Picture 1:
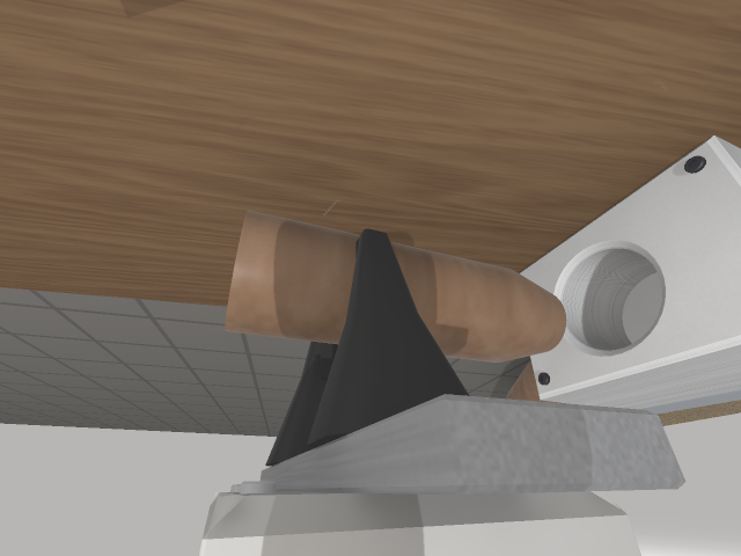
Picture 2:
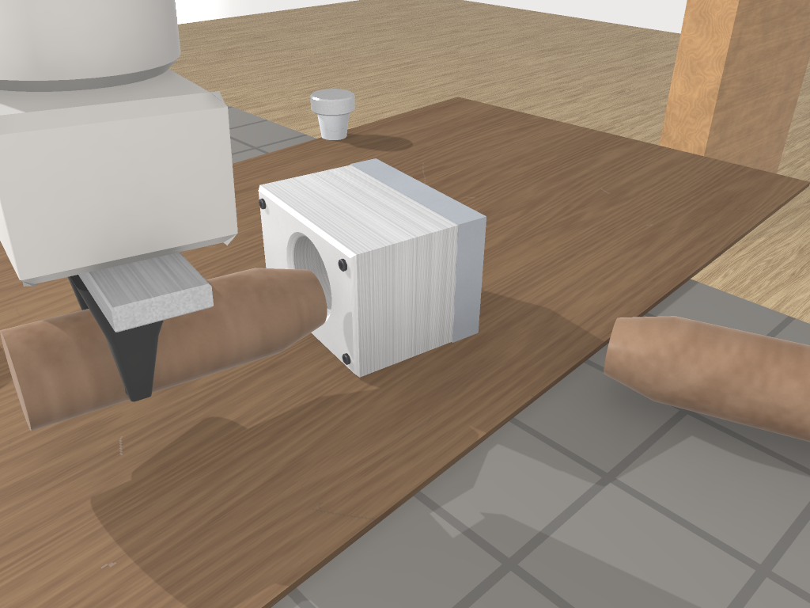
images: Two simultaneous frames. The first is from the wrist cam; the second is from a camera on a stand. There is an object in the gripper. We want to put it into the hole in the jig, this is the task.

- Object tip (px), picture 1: [540, 321]
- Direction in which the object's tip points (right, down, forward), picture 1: [0.93, 0.17, 0.31]
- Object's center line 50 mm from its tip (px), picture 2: [169, 337]
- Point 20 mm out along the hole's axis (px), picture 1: [547, 283]
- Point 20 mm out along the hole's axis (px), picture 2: [258, 293]
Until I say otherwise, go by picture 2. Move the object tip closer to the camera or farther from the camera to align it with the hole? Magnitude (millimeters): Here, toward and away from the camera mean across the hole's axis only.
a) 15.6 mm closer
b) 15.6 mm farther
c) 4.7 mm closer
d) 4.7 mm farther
b
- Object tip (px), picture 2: [312, 297]
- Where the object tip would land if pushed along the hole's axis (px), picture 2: [331, 292]
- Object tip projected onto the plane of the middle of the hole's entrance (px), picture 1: [557, 325]
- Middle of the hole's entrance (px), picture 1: [600, 297]
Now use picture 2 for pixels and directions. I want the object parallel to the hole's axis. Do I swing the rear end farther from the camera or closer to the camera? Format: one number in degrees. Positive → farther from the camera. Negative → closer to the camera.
1
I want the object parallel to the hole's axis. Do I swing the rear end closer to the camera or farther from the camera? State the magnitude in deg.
Farther, 1°
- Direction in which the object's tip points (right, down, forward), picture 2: [0.83, -0.25, 0.50]
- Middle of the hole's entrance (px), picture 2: [308, 278]
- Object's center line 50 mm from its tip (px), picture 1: [401, 298]
